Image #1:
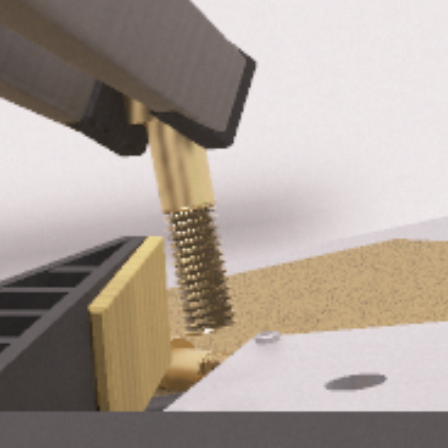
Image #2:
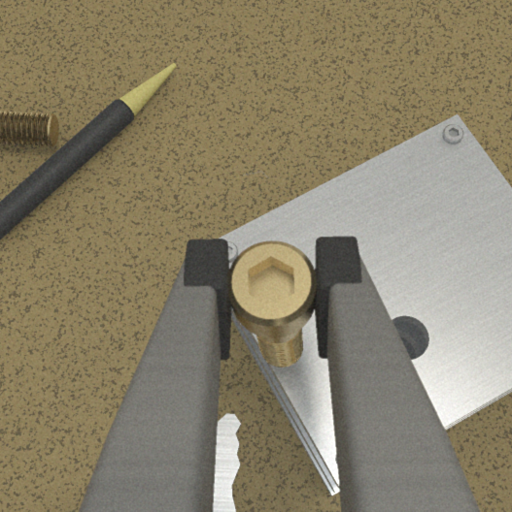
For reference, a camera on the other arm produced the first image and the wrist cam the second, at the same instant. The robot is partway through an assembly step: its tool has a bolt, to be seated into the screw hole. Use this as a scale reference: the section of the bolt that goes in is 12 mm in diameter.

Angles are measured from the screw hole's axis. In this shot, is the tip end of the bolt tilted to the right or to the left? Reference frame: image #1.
It's tilted to the right.
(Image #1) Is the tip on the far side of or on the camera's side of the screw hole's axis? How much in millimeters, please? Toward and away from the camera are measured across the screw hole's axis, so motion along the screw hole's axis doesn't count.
21.7 mm to the far side
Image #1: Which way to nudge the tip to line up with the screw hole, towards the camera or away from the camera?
towards
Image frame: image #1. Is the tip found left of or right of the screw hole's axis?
left
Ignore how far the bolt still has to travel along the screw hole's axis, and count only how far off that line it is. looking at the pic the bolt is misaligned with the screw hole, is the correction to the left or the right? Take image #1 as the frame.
to the right
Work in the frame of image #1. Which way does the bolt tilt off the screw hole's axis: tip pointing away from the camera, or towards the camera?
towards
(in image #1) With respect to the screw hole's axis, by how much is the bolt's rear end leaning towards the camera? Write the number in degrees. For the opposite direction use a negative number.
-2
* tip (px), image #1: (211, 329)
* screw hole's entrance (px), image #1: (355, 382)
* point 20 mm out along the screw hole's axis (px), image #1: (343, 286)
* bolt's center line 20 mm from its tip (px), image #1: (194, 239)
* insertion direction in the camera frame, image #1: [0.12, 0.98, 0.18]
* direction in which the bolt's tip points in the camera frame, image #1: [0.15, 0.98, 0.15]
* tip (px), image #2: (281, 346)
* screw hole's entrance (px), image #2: (406, 337)
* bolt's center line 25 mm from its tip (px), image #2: (277, 322)
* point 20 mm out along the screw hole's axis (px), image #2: (417, 318)
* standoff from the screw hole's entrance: 11.0 mm
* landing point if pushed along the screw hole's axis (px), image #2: (281, 356)
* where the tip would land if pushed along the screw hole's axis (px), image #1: (218, 378)
